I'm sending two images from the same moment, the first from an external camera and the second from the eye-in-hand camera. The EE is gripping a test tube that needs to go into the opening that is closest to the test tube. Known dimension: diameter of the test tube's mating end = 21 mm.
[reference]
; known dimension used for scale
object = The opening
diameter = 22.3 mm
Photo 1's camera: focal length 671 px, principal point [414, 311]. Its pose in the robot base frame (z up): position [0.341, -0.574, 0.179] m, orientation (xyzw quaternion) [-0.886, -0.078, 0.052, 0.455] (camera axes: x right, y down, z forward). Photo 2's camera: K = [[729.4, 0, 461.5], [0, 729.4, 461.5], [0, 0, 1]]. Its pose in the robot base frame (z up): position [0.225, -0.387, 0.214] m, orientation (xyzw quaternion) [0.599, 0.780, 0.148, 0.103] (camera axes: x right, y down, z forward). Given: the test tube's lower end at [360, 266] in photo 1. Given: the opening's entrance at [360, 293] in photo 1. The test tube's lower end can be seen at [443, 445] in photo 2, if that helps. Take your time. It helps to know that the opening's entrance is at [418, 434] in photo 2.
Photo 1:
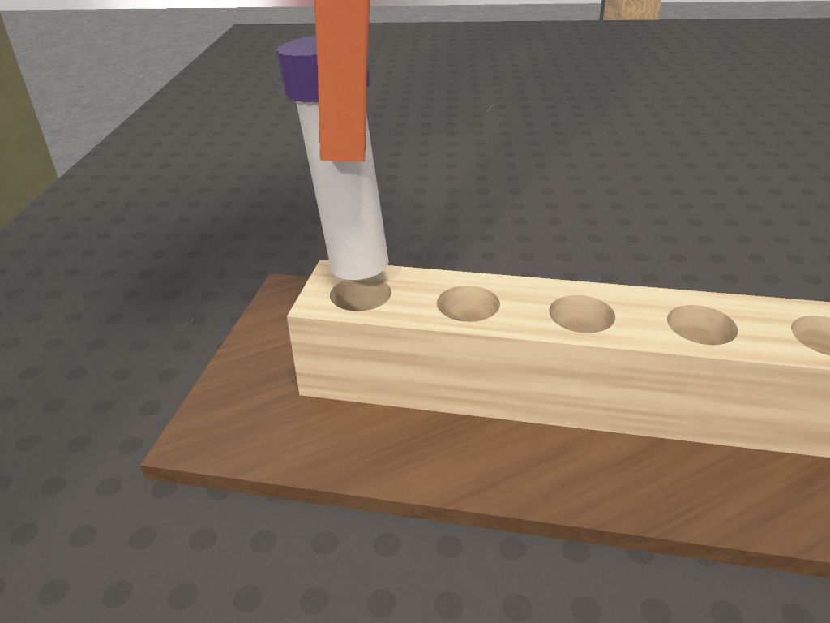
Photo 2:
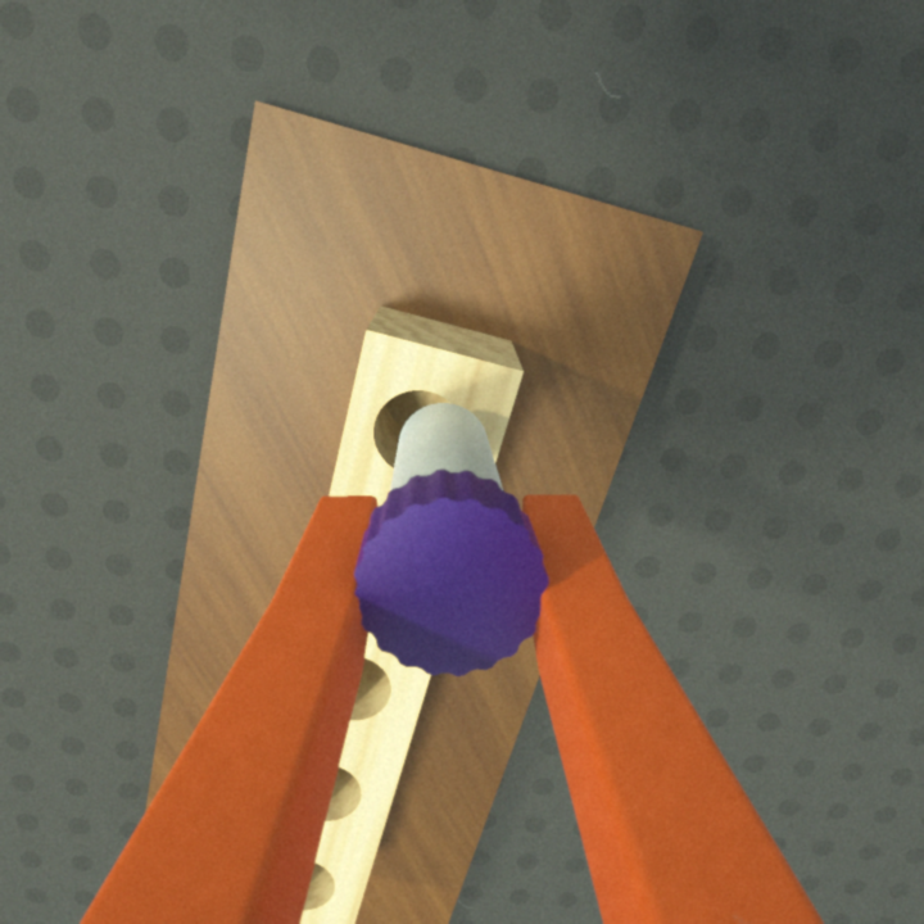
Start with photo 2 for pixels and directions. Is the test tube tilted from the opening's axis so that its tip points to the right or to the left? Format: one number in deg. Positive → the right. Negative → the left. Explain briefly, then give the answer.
Tip at [443, 445]
50 mm back along its center line: [447, 519]
If it were straight, that would be at [441, 542]
The difference has a component of 4.1 px to the right
At about 5.83 px/mm, that's 4.1 / 5.83 = 0.7 mm
Its rear end leans asin(0.7 / 50) = 1° that way, so its tip points to the left
Answer: -1

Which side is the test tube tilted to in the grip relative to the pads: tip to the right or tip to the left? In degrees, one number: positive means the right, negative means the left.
-1

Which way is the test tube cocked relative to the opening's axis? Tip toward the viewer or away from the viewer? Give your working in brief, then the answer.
If it were straight, the test tube would be seen about 19° from end-on
It's seen about 15° from end-on
Its rear end leans 19 - 15 = 4° toward the viewer, so its tip points away from the viewer
Answer: away

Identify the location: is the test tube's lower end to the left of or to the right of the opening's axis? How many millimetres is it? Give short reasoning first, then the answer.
Tip at [443, 445], opening at [418, 434]
Gap along the axis ≈ 7.5 mm
Pushed straight in, it lands at [443, 435]
Its miss has a component of 25.0 px to the right
Scale that way ≈ 4.07 px/mm
Offset = 25.0 / 4.07 = 6.1 mm
Answer: right, 6.1 mm

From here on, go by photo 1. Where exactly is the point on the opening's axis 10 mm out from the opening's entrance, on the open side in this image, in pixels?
[358, 269]

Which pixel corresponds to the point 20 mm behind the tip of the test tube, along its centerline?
[351, 217]

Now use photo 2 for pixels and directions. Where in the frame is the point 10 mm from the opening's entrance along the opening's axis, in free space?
[417, 447]

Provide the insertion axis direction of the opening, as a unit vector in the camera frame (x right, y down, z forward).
[-0.02, -0.35, 0.94]

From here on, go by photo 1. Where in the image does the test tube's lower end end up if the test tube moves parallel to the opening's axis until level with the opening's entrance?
[361, 284]
